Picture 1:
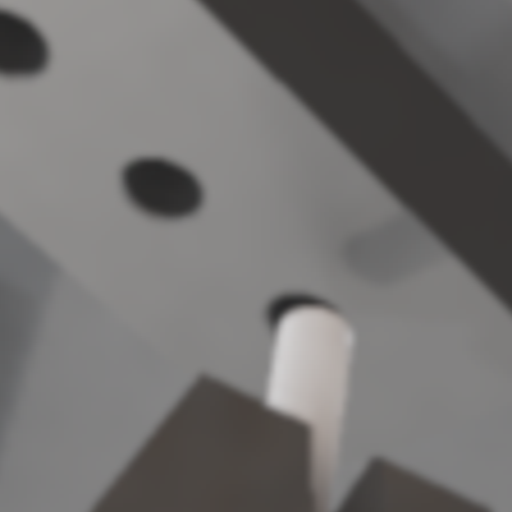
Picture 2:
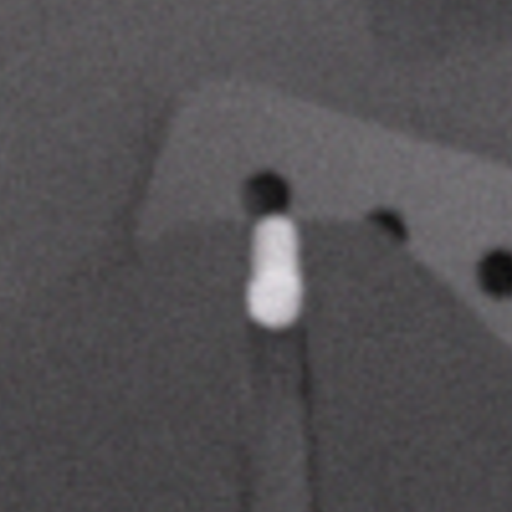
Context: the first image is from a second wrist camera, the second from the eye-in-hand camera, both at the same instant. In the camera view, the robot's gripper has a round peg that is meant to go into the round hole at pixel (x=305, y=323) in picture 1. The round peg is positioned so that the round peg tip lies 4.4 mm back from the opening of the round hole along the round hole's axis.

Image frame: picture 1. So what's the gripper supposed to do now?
Swing the round peg's back end 6.4 degrees to the left and 8.6 degrees away from the viewer, pivoting on its tip. Shift the round peg 0.8 mm to the left and 4.7 mm away from the viewer. Then guide it straight in.
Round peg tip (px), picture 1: [316, 333]
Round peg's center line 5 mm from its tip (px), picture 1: [308, 389]
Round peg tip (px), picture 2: [274, 238]
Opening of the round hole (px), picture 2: [266, 195]
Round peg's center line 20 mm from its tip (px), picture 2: [274, 273]
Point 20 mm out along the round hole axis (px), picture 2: [279, 183]
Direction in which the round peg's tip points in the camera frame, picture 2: [0.04, -0.03, 1.00]
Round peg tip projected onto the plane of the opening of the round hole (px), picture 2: [271, 239]
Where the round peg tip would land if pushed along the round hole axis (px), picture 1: [333, 281]
